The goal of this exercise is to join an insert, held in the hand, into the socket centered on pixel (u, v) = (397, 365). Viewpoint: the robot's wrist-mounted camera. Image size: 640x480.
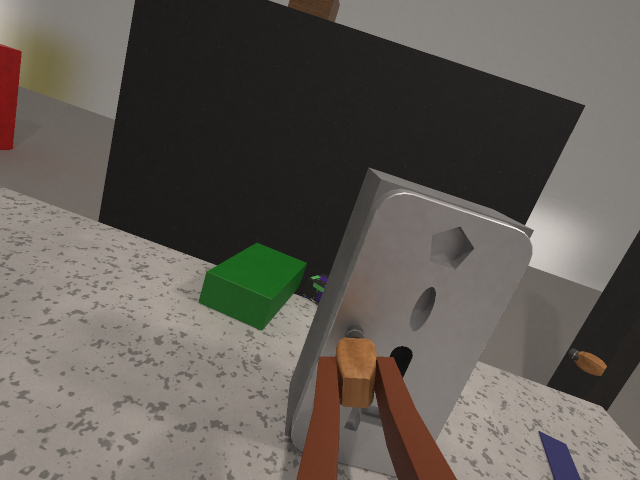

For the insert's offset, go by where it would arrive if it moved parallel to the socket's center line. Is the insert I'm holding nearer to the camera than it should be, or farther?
It's nearer than it should be.

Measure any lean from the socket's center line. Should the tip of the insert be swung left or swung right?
It should be swung left.

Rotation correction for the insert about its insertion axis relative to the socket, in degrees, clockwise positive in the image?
+17.8

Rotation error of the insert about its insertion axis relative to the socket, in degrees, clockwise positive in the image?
-17.8

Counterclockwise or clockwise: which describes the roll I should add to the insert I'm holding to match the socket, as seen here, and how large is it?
Clockwise, 17.8°.

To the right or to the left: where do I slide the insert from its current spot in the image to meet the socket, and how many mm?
To the right, 16.5 mm

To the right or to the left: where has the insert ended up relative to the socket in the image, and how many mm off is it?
To the left, 16.5 mm
